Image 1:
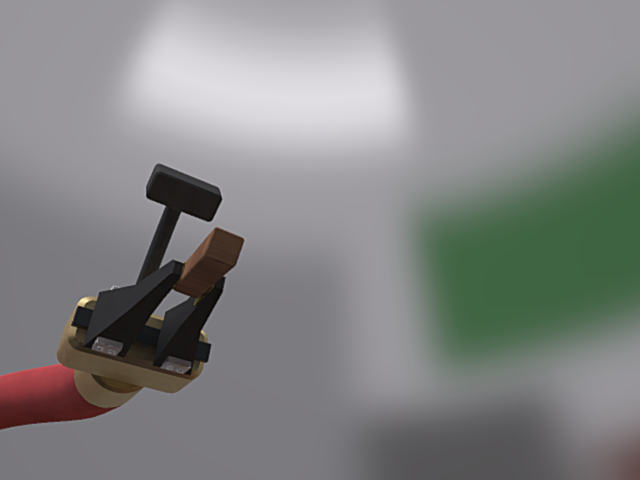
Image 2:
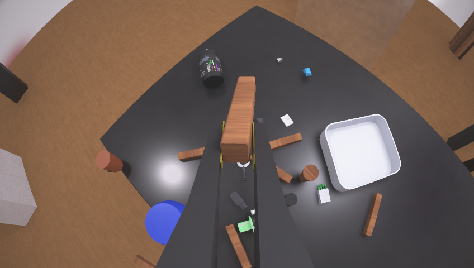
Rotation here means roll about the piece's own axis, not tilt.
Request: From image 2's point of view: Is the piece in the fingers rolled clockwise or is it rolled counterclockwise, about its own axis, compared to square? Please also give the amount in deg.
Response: Counterclockwise, 4.4°
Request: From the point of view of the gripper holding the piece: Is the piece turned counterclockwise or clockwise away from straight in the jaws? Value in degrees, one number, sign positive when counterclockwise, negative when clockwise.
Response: +4.4
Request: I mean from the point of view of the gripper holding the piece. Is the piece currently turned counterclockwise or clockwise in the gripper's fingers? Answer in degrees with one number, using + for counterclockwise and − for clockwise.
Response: +4.4
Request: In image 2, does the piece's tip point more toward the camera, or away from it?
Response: Away
